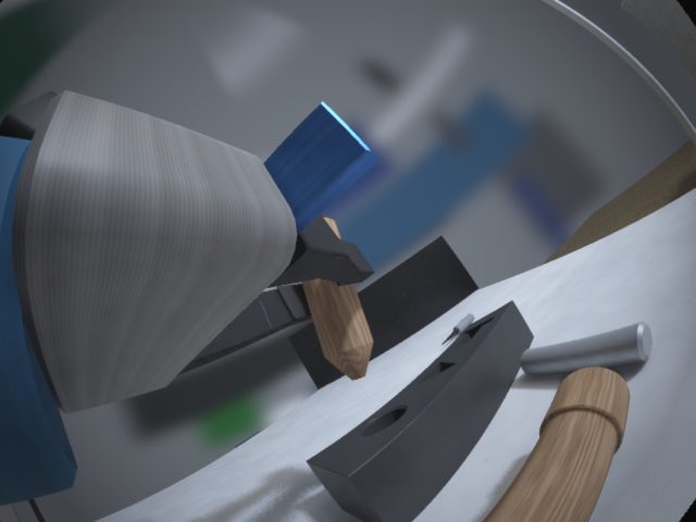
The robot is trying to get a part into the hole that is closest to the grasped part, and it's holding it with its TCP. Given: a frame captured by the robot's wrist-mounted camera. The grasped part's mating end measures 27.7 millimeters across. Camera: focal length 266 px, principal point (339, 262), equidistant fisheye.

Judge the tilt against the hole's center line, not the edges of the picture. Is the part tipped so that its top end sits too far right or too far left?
right

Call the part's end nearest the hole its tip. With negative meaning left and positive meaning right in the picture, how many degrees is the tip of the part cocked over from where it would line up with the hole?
-12.8°

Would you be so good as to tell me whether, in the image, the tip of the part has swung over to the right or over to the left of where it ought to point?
It has swung 12.8° over to the left.

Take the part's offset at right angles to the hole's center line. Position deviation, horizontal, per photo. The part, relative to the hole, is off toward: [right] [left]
Right
